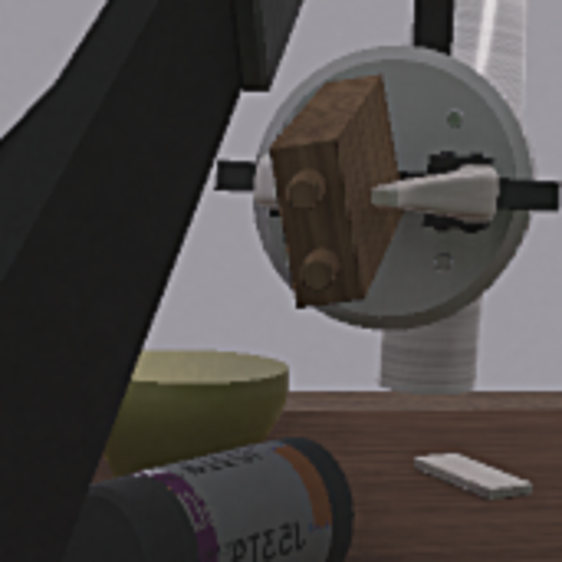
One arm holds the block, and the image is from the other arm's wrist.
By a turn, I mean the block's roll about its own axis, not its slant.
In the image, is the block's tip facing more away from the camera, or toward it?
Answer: toward
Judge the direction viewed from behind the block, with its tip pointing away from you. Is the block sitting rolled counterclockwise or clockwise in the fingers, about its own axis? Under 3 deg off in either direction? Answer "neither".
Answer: clockwise
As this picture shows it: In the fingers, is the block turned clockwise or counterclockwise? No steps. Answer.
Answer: counterclockwise
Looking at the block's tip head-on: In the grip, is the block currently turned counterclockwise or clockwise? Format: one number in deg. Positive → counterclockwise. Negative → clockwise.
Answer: 12.2
